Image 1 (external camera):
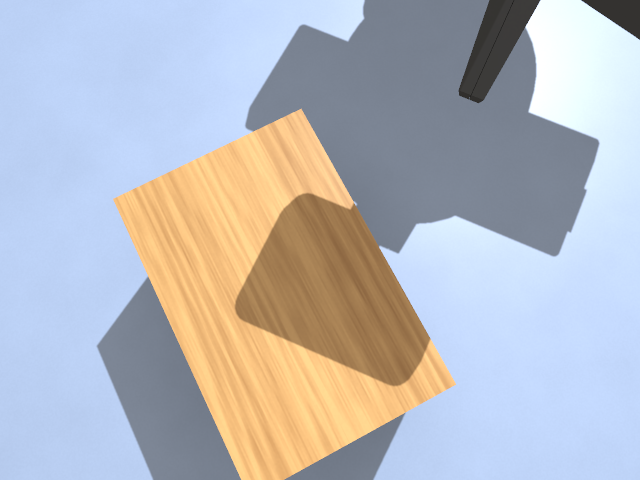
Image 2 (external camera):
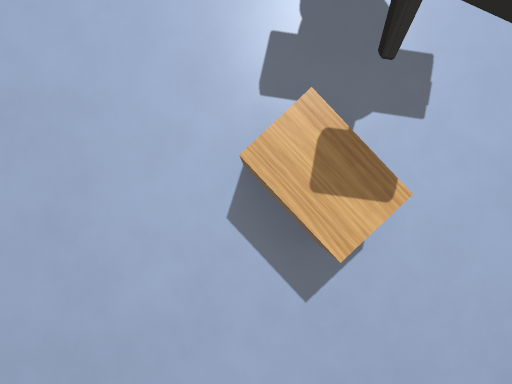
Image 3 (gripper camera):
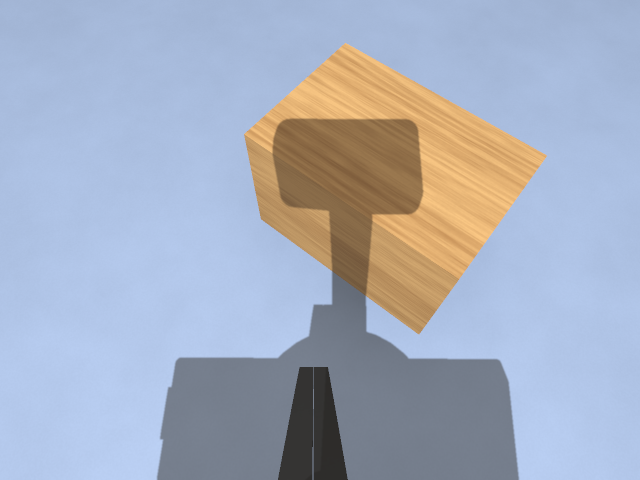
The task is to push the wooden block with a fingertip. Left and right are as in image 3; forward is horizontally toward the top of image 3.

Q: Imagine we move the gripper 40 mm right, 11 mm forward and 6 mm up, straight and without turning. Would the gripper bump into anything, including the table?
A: No

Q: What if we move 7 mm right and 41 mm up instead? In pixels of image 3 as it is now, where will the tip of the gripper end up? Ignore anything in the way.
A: [345, 347]

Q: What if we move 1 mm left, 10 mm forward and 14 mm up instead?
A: [311, 335]
